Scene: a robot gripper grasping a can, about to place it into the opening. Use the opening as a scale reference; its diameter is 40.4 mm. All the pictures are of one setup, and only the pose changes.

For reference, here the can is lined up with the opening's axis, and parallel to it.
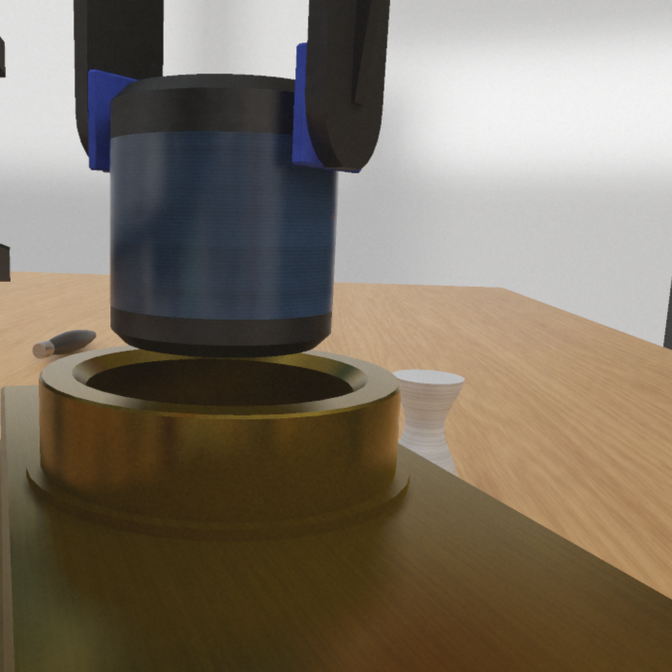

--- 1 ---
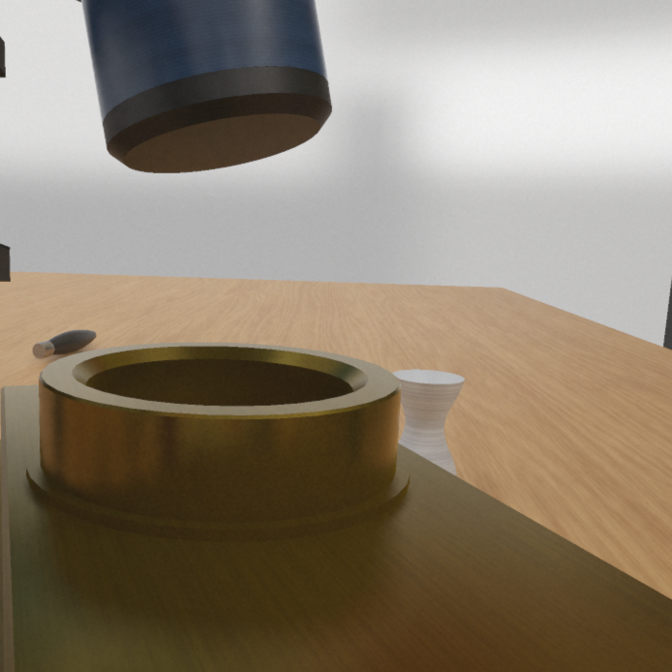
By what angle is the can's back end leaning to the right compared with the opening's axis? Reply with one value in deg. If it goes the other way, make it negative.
-10.9
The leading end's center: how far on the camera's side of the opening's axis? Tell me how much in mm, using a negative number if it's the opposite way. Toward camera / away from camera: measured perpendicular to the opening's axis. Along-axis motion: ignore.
-0.8
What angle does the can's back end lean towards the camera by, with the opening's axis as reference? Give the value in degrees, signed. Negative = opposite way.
-8.4
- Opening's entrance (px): (219, 370)
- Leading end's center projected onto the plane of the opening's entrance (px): (216, 369)

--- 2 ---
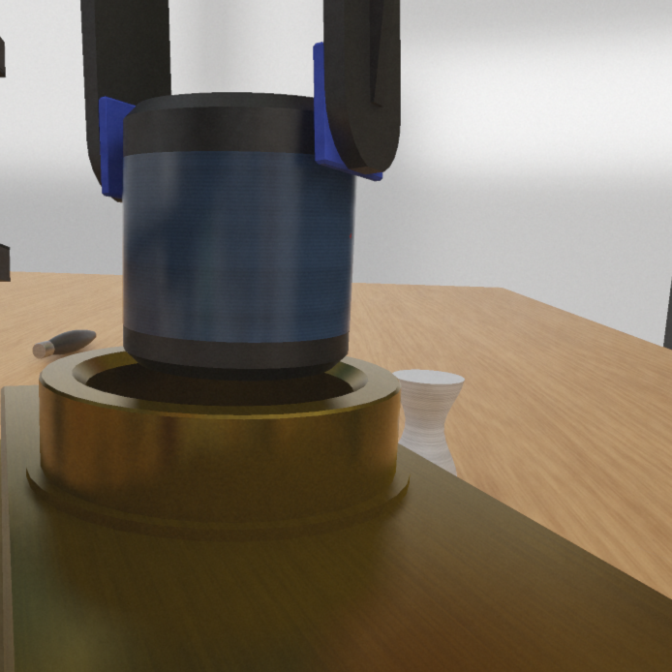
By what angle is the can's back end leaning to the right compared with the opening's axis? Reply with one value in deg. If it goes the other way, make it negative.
-0.1
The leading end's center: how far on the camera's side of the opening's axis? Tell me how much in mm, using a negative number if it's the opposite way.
2.4
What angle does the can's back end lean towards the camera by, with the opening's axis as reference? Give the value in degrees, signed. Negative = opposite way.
0.1
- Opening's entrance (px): (219, 370)
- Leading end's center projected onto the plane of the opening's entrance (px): (234, 373)

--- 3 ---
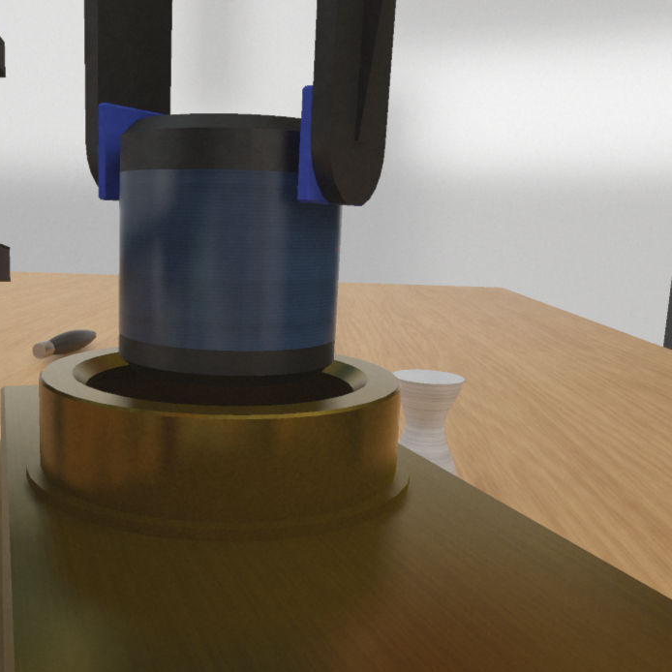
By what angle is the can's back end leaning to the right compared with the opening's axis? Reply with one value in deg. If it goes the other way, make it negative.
0.3
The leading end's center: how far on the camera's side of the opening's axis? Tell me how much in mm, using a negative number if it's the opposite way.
-2.3
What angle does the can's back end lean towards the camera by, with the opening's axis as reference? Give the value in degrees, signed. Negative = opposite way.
0.2
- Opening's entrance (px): (219, 370)
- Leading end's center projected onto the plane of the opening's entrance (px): (225, 367)

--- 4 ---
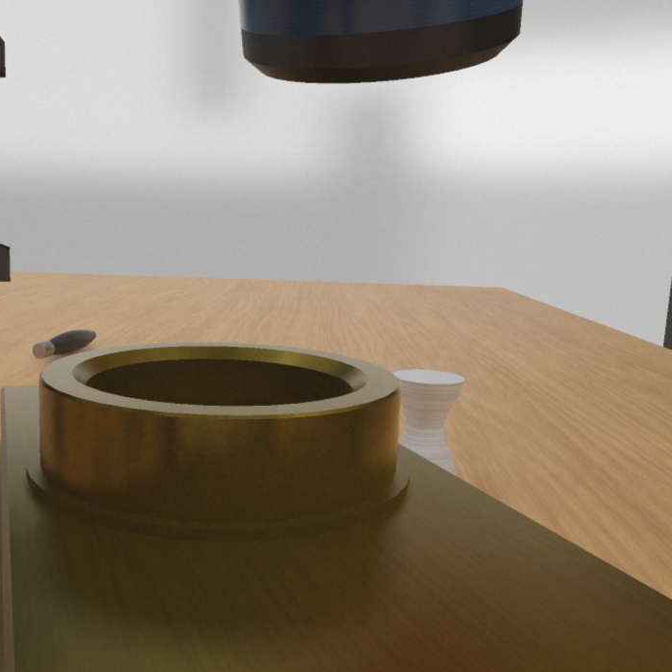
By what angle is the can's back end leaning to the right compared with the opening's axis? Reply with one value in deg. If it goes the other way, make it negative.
-5.2
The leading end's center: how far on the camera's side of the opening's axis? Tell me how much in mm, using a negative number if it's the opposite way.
11.8
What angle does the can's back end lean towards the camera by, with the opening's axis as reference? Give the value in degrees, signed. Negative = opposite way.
20.9
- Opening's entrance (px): (219, 370)
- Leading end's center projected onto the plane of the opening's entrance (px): (357, 393)

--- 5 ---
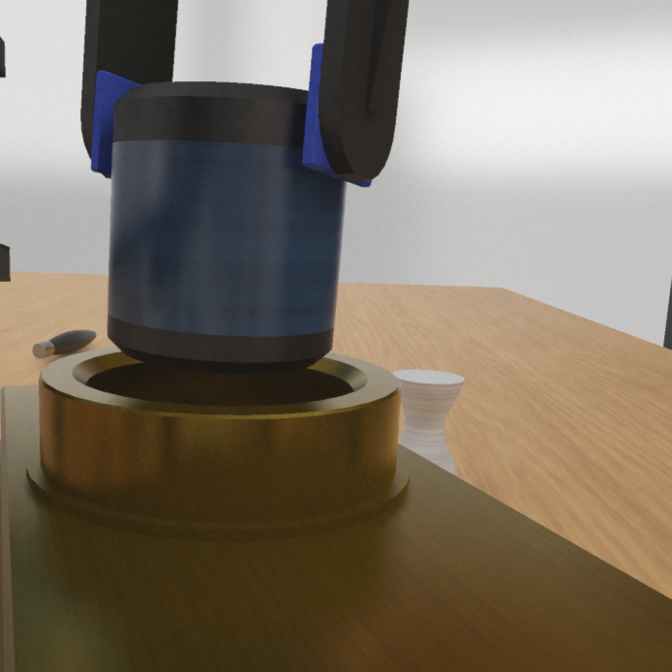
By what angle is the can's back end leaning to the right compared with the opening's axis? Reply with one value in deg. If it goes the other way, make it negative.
2.0
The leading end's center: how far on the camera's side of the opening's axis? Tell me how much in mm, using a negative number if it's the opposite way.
2.6
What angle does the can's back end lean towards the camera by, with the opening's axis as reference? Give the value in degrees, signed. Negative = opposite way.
1.4
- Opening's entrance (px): (219, 370)
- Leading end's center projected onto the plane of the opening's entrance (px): (218, 373)

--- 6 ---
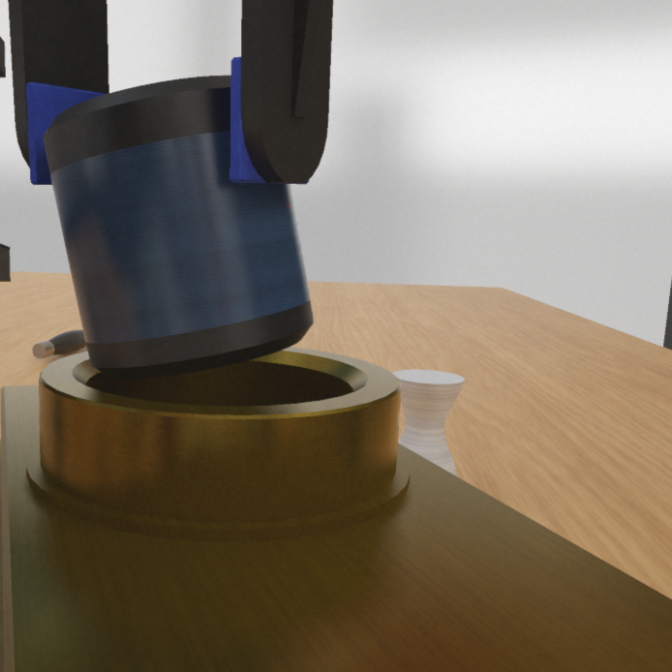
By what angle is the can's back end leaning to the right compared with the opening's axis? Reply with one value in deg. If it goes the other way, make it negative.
-11.8
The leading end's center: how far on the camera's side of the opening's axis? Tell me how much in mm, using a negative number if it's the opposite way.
3.6
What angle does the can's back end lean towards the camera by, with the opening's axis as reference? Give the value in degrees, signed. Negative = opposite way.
-1.7
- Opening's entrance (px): (219, 370)
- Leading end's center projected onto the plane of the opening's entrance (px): (203, 374)

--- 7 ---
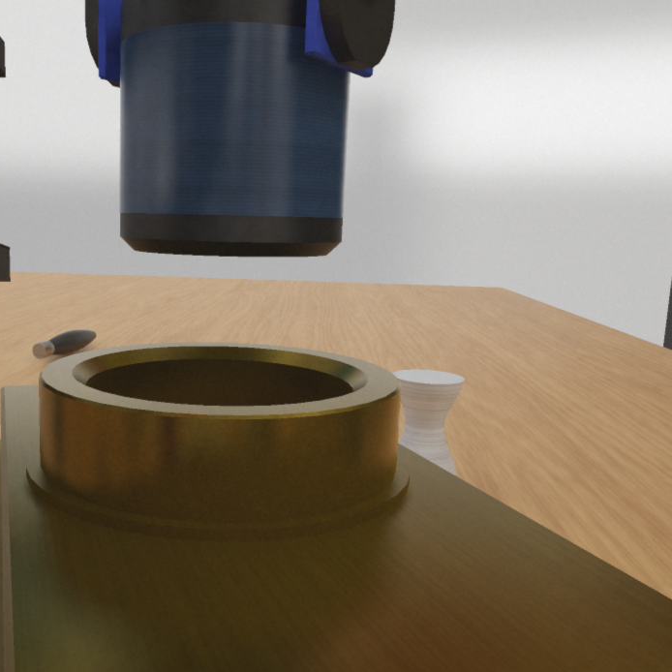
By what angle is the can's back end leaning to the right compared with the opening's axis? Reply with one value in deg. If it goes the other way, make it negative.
0.1
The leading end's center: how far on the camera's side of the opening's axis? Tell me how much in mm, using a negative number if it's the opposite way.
-1.9
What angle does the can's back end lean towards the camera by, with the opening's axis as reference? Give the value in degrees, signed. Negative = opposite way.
0.1
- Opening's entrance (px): (219, 370)
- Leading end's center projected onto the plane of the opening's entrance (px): (227, 368)
